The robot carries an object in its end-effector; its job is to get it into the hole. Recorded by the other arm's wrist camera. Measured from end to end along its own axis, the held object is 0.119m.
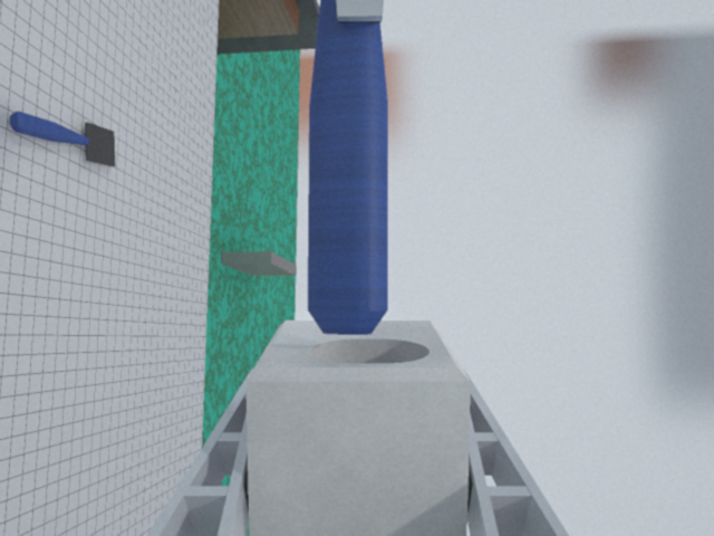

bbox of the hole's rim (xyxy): [310, 338, 429, 363]
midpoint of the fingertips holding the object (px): (359, 31)
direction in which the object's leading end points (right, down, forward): [0.00, 1.00, -0.05]
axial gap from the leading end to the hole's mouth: 3.5 mm
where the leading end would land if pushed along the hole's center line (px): (347, 353)
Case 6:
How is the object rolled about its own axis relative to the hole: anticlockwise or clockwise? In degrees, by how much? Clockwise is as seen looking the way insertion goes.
clockwise, 17°
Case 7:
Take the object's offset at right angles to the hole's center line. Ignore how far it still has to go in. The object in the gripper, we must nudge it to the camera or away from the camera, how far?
Away from the camera, 2.2 mm.
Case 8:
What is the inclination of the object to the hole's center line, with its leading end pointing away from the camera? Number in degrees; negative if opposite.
-10
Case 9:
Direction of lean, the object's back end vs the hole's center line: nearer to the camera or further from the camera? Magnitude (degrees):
further, 10°
